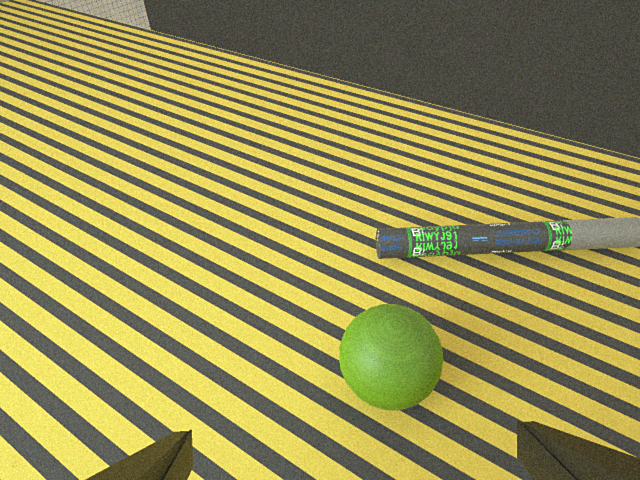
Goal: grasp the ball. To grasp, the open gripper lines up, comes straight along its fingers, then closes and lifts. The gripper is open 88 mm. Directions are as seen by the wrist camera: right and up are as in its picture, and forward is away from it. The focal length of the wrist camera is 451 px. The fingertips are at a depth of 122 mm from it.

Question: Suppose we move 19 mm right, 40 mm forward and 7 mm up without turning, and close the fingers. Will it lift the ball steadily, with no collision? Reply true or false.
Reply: false

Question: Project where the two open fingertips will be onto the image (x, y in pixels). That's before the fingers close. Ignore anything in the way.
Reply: (276, 378) and (520, 372)

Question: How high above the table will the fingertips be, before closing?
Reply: 27 mm
